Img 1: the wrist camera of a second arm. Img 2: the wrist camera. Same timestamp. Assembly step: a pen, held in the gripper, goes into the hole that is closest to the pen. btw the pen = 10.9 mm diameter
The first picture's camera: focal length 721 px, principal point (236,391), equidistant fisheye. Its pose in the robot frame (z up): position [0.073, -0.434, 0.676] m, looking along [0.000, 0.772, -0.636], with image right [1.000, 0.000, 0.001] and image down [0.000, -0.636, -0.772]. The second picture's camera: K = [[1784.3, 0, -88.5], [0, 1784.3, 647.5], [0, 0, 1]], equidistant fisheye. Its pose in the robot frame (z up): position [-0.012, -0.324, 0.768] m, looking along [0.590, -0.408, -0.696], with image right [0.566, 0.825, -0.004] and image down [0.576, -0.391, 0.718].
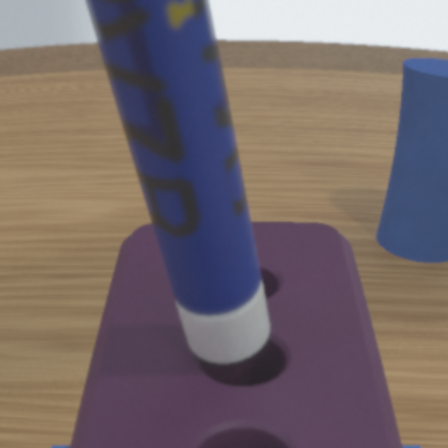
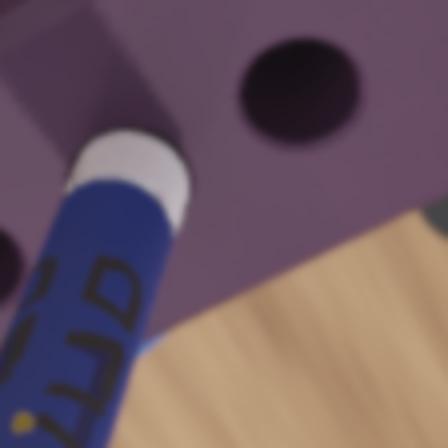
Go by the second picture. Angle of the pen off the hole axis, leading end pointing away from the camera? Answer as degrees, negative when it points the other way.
4
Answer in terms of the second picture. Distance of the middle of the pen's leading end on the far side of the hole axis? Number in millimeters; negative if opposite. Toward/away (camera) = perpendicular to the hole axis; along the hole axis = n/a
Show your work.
The second picture: leading end at (133,177), hole at (129,183)
The first picture: leading end at (229,336), hole at (242,355)
Let g be the gap along the axis, d the offset away from the second picture's camera, and s the offset to the right in the second picture
s ≈ 0.4 mm
In the second picture it looks -0.5 mm out along the axis: 0.53 g + 0.85 d = -0.5
In the first picture it looks 2.6 mm out along the axis: 0.79 g - 0.23 d + 0.57 s = 2.6
Solving: g = 2.4 mm, d = -2.1 mm
So: -2.1
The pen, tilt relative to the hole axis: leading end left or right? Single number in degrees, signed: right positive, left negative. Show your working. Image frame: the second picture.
Leading end at (133,177)
30 mm back along its center line: (69,354)
If it were straight, that would be at (160,367)
The difference has a component of 88.7 px left
At about 12.12 px/mm, that's 88.7 / 12.12 = 7.3 mm
Its back end leans asin(7.3 / 30) = 14° that way, so its leading end points right
So: 14
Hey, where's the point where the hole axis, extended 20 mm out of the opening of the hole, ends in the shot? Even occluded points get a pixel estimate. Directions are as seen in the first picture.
(243,220)
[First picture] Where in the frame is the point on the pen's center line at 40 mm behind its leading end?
(163,62)
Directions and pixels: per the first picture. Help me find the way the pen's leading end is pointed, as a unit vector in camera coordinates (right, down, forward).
[0.15, 0.60, 0.78]
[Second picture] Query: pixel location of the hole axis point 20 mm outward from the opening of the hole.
(146,301)
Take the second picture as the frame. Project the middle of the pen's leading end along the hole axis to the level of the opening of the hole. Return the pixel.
(131,165)
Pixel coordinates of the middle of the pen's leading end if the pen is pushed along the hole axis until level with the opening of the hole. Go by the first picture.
(229,349)
